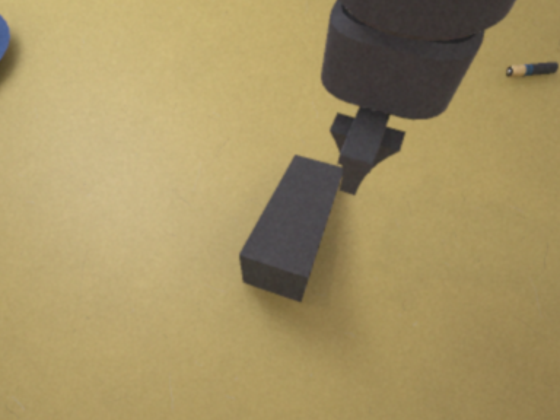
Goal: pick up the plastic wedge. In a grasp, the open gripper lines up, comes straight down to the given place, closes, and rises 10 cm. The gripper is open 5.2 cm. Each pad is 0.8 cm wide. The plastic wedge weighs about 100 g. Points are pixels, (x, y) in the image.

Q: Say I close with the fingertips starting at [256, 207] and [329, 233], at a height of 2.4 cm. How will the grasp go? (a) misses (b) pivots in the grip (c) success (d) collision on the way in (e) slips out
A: c
